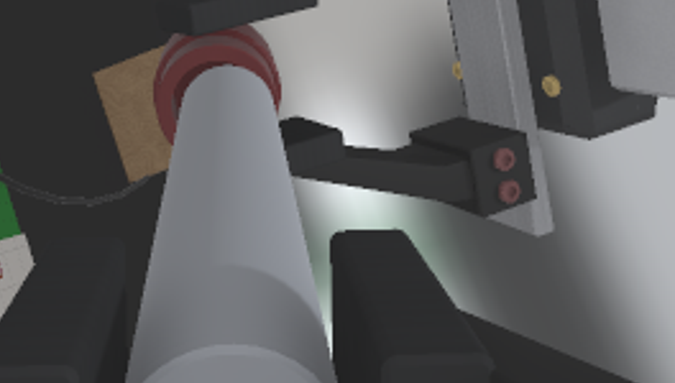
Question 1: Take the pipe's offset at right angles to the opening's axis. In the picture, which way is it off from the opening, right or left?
right

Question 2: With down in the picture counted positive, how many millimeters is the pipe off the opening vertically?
-0.9 mm

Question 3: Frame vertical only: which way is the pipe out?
Toward the top
